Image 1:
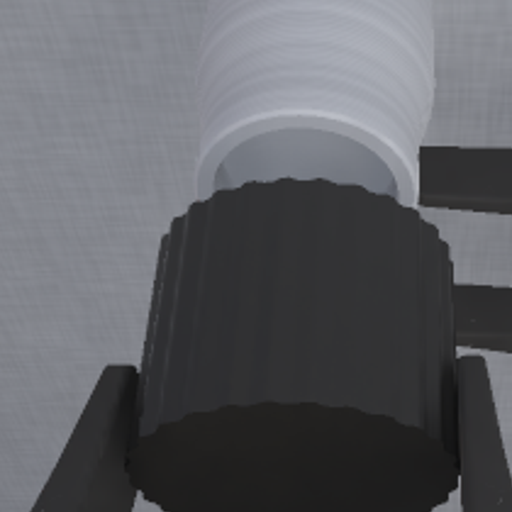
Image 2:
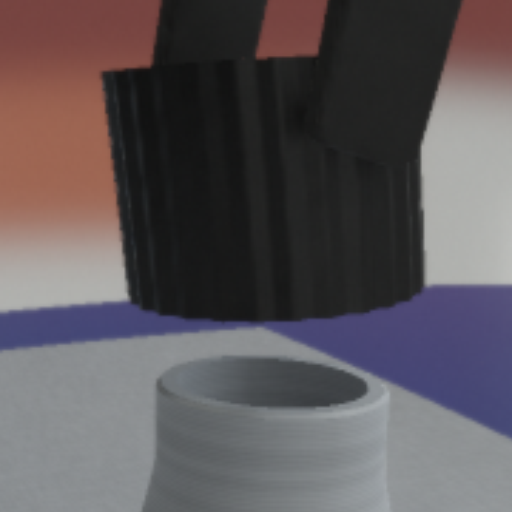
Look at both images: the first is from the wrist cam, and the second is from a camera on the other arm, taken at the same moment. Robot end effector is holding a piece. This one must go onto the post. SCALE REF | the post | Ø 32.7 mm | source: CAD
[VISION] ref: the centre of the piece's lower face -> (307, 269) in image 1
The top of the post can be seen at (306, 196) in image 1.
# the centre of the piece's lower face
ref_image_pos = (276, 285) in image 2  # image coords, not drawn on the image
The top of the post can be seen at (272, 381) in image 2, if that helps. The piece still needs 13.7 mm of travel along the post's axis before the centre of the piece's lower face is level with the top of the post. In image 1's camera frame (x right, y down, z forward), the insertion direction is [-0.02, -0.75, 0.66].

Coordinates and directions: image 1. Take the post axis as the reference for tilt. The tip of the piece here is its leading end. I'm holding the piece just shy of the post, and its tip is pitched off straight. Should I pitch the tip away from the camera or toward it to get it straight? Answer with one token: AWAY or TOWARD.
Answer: AWAY
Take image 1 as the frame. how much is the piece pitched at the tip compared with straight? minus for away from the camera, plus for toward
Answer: +6°
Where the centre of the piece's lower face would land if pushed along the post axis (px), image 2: (273, 383)
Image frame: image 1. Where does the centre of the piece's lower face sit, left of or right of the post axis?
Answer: Right
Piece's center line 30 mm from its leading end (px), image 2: (257, 62)
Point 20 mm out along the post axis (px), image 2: (276, 238)
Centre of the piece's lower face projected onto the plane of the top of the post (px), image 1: (313, 198)
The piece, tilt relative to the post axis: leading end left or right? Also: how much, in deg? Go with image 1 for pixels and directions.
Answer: Left, 1°
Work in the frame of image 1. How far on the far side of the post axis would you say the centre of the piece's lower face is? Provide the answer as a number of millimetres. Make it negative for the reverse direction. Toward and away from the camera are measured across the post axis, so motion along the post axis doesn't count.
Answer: 0.3
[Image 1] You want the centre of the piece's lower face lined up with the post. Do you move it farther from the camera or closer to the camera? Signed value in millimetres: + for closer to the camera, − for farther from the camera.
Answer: 0.3
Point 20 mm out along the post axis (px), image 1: (297, 304)
